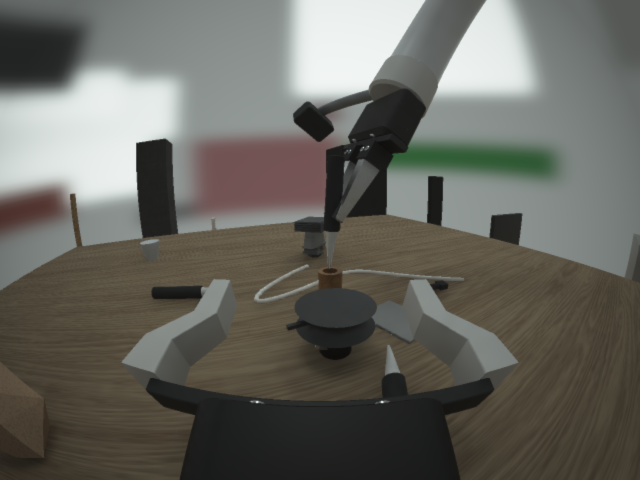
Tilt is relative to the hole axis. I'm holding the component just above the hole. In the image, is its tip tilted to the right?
No

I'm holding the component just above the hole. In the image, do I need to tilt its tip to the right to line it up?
Yes
